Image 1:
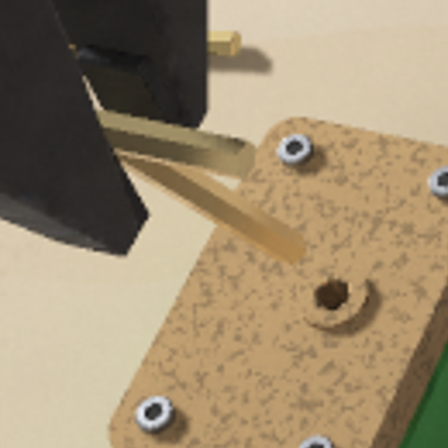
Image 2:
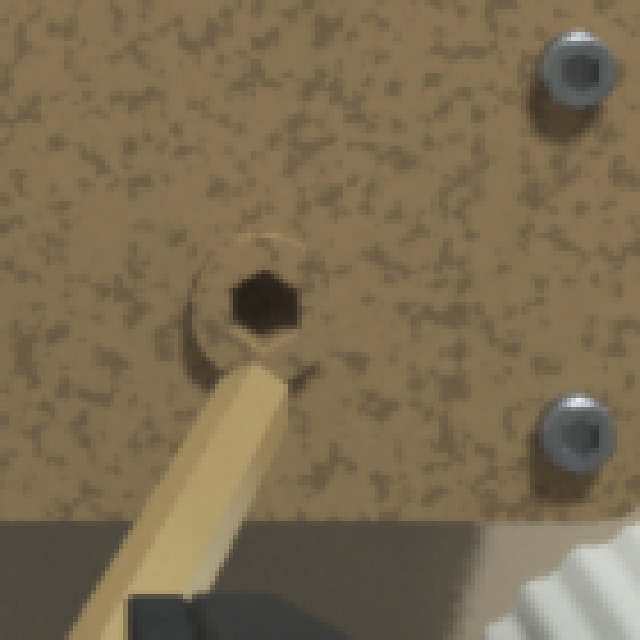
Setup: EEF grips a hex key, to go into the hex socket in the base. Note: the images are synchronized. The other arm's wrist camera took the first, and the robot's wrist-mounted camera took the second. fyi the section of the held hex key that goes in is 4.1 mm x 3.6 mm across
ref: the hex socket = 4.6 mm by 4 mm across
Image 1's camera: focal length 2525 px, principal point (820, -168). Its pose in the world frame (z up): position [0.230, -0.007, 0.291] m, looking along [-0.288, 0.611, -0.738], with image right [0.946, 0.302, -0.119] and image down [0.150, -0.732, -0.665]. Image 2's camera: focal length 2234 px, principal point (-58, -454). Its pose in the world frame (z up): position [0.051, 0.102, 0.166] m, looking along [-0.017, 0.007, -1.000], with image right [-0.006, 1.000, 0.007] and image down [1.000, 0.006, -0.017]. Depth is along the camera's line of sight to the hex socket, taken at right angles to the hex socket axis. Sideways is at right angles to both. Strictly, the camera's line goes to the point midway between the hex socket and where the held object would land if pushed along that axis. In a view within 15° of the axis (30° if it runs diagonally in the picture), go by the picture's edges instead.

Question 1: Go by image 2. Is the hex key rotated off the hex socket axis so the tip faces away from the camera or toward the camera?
Away

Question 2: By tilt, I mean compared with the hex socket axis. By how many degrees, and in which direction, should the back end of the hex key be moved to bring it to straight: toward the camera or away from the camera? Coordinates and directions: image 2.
8°, away from the camera

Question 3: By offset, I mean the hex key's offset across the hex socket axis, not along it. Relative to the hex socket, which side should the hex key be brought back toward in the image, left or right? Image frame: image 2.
Right

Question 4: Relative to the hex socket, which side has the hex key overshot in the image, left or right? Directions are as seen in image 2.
Left
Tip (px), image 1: (291, 249)
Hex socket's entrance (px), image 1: (332, 294)
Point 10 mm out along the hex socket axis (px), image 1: (310, 250)
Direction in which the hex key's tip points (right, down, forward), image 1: [0.22, 0.40, 0.89]
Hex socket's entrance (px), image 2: (264, 311)
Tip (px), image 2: (255, 400)
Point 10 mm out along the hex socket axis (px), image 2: (291, 370)
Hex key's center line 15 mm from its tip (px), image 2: (197, 509)
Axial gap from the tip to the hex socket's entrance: 14 mm
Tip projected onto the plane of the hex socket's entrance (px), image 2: (220, 312)
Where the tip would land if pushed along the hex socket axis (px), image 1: (323, 312)

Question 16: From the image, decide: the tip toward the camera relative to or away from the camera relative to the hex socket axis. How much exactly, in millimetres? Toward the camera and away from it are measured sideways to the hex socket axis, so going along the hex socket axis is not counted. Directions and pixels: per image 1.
2 mm toward

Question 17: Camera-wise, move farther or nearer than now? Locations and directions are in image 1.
Farther
